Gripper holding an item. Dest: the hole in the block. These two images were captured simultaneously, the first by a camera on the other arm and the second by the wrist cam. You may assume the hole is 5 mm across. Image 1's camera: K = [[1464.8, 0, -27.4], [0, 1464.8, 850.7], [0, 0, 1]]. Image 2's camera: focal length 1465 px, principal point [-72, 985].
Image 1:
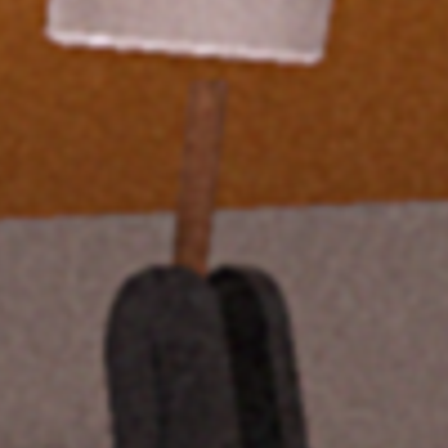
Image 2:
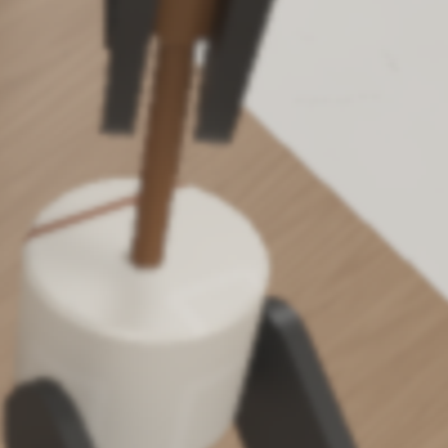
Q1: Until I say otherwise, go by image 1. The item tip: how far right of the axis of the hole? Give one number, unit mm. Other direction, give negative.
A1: 2.5
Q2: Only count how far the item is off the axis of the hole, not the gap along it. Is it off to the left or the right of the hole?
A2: right
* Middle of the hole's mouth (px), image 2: [142, 255]
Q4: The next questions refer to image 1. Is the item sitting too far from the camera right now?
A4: No
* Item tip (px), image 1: [209, 81]
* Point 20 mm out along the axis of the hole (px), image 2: [169, 88]
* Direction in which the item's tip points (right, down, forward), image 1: [0.05, -0.88, -0.48]
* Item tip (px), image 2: [146, 261]
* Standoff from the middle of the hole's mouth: 2.6 mm
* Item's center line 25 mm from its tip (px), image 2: [177, 42]
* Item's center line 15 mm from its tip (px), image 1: [192, 232]
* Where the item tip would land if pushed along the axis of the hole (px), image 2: [142, 280]
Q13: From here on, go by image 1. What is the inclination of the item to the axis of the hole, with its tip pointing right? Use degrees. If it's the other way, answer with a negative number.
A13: -2
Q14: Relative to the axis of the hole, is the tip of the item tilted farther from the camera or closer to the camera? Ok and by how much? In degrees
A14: 0 deg
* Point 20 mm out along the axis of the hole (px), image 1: [164, 249]
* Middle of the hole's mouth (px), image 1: [189, 51]
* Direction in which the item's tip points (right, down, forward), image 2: [0.00, 0.45, 0.90]
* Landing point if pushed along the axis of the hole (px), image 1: [213, 53]
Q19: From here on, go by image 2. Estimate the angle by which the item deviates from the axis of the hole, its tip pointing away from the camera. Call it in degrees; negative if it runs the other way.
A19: 1
